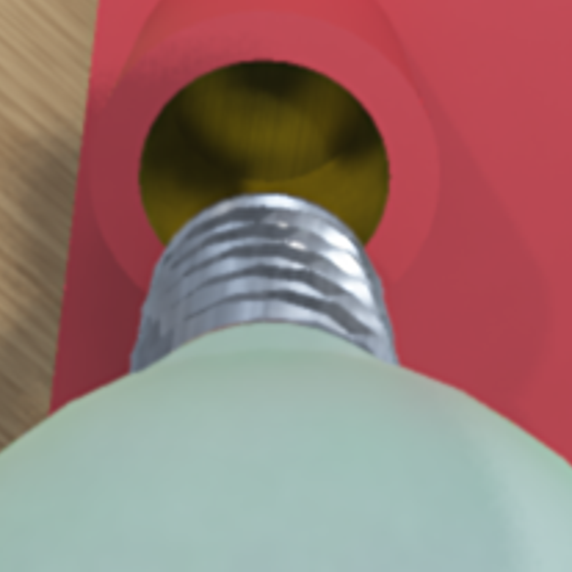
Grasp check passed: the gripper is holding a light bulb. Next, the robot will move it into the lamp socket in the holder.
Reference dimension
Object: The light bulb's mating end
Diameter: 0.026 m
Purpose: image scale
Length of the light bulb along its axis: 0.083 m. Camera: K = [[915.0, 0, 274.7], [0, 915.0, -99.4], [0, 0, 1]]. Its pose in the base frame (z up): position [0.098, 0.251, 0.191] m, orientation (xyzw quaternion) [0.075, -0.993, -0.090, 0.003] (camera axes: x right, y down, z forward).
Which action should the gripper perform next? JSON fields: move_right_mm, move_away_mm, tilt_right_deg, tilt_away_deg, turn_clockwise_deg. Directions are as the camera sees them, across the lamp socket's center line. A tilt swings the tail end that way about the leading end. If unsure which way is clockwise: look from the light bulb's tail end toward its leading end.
{"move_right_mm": -0.5, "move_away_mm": -13.6, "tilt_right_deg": -2, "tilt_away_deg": 4, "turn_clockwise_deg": 0}
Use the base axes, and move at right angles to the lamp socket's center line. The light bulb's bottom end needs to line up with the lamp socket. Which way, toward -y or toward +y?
-y
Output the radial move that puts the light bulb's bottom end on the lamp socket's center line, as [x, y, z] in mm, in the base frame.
[2.0, -13.5, 0.0]
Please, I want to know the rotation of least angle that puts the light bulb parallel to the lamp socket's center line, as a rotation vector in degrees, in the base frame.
[-4, 1, 0]
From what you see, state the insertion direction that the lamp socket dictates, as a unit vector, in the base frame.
[0.00, 0.00, -1.00]
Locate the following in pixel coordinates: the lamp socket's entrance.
[264, 179]
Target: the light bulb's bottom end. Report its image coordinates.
[264, 298]
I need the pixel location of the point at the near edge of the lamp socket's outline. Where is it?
[268, 59]
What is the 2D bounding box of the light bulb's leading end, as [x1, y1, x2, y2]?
[157, 196, 370, 397]
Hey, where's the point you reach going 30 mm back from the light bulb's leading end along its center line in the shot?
[268, 508]
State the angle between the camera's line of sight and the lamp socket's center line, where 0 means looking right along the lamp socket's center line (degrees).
27°
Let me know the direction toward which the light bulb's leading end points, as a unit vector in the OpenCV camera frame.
[-0.02, -0.12, 0.99]
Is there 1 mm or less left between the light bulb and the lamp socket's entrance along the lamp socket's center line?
yes
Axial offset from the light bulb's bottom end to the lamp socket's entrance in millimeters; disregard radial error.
1 mm
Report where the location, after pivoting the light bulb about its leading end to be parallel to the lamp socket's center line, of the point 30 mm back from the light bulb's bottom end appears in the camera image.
[256, 530]
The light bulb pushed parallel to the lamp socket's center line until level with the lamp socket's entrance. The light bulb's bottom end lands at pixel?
[264, 292]
